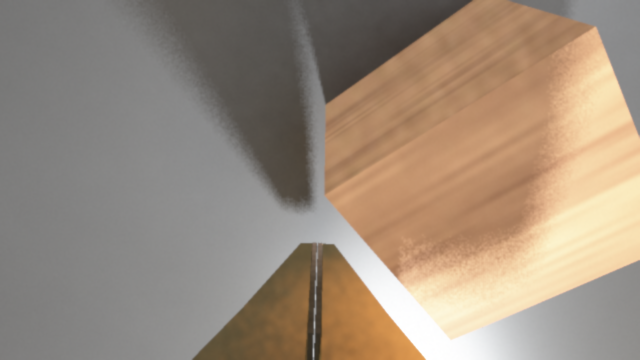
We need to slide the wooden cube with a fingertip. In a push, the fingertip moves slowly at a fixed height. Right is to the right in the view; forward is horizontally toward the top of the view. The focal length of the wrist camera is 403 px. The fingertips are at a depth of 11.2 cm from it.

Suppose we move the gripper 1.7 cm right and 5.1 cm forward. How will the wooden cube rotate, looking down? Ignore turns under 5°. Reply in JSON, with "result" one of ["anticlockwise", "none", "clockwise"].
{"result": "clockwise"}
